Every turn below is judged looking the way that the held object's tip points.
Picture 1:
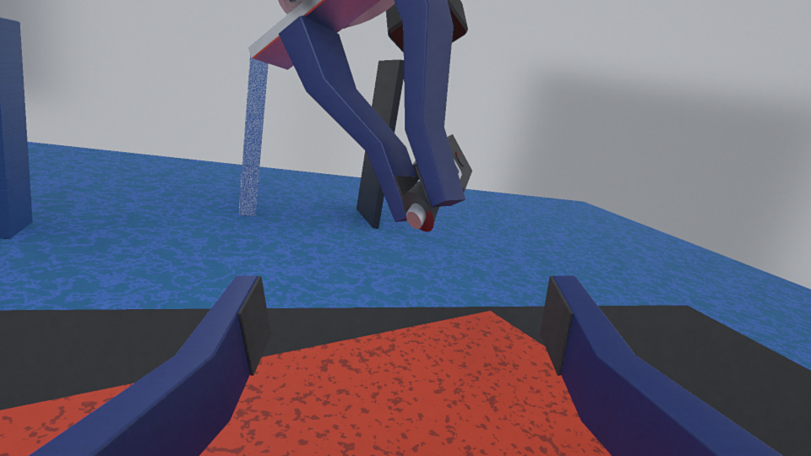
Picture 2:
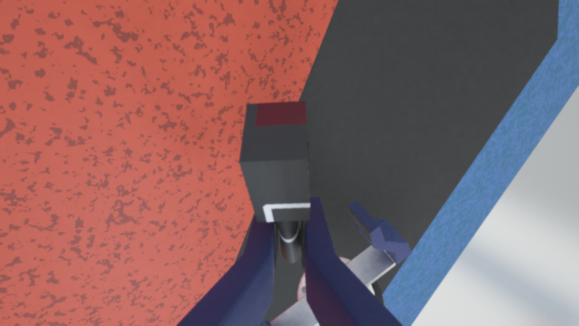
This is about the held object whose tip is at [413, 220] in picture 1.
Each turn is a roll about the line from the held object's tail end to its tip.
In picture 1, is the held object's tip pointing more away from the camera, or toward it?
Toward
